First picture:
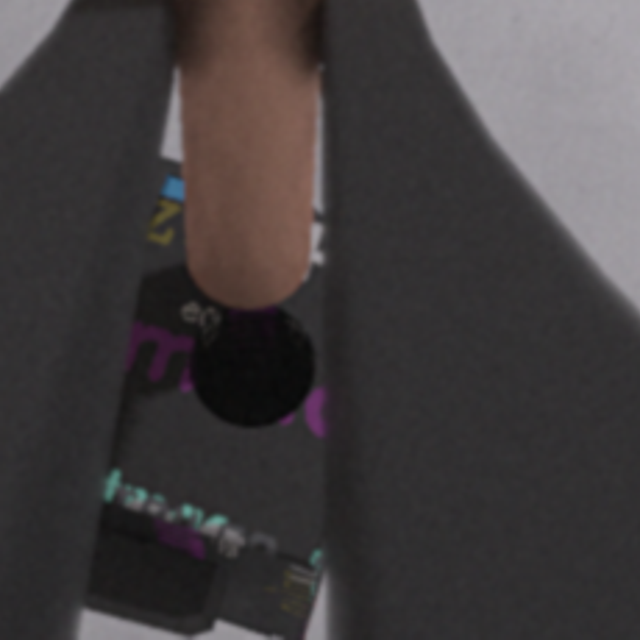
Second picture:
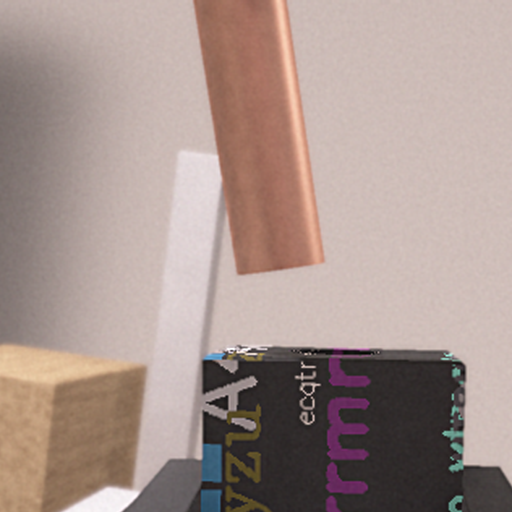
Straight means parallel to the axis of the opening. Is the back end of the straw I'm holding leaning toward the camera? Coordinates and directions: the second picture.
Yes.
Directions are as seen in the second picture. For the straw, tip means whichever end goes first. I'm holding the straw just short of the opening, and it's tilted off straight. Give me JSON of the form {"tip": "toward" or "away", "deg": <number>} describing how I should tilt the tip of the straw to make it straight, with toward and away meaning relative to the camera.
{"tip": "toward", "deg": 2.7}
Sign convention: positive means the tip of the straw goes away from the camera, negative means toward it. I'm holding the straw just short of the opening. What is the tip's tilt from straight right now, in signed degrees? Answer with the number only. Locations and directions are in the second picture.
2.7
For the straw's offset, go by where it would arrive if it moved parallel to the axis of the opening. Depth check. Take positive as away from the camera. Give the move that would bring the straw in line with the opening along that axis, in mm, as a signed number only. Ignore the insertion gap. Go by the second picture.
+2
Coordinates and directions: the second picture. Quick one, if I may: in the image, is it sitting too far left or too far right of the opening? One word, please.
left
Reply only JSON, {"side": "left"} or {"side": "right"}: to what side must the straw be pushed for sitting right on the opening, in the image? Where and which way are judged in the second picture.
{"side": "right"}
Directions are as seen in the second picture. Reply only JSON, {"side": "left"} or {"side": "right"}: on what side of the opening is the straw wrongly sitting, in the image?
{"side": "left"}
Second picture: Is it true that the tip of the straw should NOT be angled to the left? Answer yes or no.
no
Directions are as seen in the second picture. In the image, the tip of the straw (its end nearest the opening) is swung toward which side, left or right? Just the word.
right
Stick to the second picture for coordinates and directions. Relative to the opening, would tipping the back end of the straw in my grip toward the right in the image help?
Yes
